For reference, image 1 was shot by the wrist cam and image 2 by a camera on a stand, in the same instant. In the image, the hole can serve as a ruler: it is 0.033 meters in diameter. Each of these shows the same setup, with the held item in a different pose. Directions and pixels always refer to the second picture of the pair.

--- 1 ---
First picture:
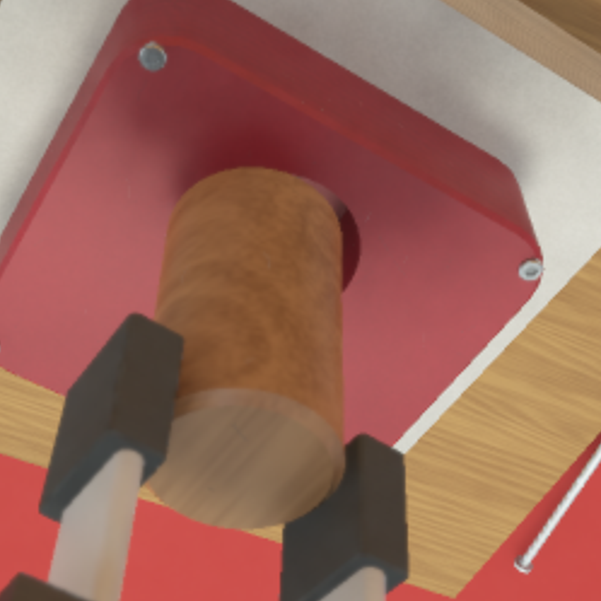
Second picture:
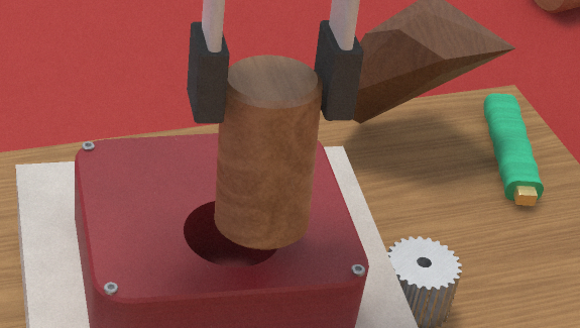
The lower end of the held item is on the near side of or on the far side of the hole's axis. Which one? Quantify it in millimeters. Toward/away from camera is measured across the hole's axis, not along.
3.4 mm to the near side
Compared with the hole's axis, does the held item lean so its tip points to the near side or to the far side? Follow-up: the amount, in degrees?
6° to the near side
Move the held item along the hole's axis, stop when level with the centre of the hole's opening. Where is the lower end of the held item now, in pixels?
(258, 242)

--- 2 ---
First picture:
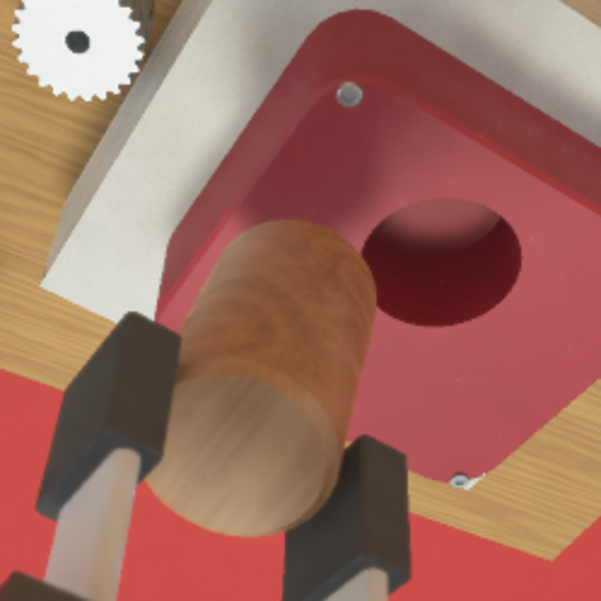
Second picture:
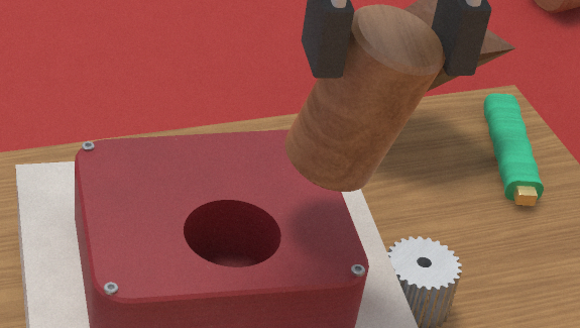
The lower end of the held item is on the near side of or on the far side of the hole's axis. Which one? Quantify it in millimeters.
15.4 mm to the far side
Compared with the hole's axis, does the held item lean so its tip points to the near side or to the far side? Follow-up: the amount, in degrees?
3° to the far side
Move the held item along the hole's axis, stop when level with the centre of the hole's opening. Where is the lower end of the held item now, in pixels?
(316, 214)
